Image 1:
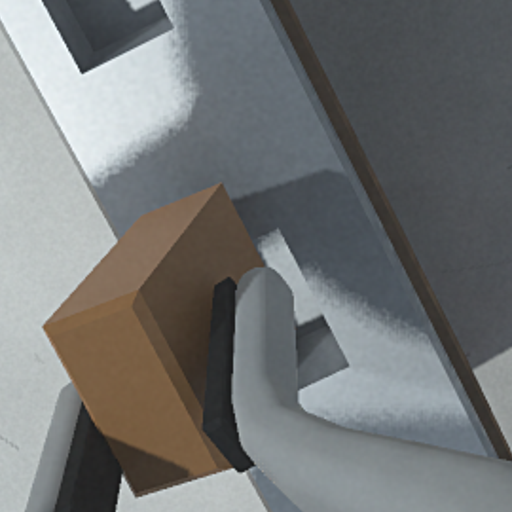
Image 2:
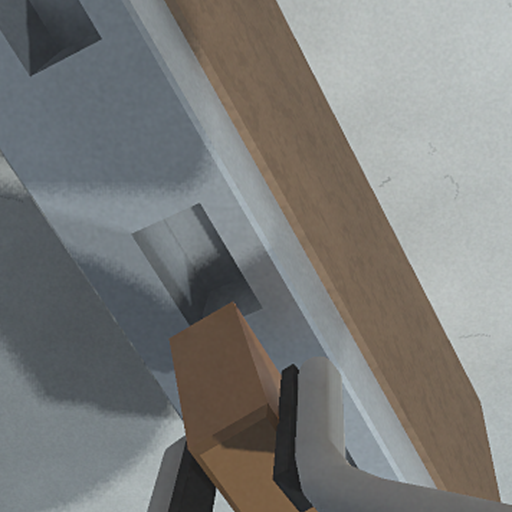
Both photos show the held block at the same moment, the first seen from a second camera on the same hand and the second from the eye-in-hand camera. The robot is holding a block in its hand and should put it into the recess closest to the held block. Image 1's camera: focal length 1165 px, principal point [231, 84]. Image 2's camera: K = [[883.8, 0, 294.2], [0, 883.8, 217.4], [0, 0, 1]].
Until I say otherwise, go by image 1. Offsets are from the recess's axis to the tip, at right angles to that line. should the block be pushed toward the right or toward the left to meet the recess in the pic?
toward the right
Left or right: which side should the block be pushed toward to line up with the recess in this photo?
right
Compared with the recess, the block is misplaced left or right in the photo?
Left
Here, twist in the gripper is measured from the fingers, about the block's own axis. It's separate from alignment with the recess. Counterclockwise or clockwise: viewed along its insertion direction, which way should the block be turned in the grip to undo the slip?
It should be turned counterclockwise in the grip.
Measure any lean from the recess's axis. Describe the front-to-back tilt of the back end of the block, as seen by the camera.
Leaning away from the camera
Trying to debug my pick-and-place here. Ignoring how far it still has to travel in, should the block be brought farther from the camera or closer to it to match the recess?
Farther
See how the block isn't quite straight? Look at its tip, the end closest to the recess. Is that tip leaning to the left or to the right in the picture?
Right
